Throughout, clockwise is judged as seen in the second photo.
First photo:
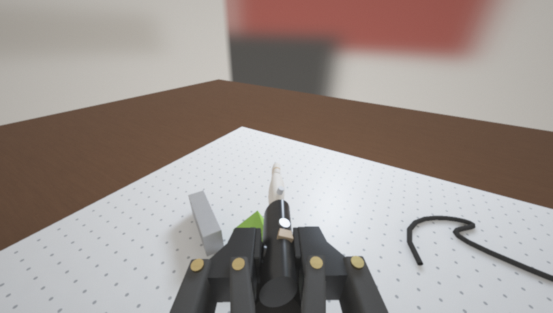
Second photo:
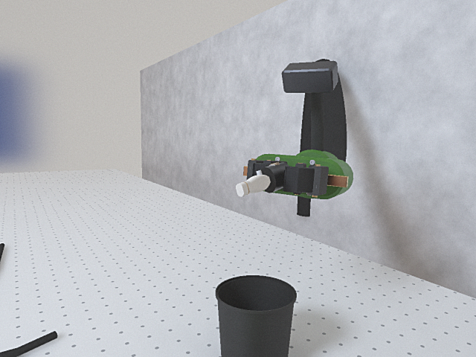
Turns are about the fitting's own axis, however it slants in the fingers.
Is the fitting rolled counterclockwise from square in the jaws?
yes

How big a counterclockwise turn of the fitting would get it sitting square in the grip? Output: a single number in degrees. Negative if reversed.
-19
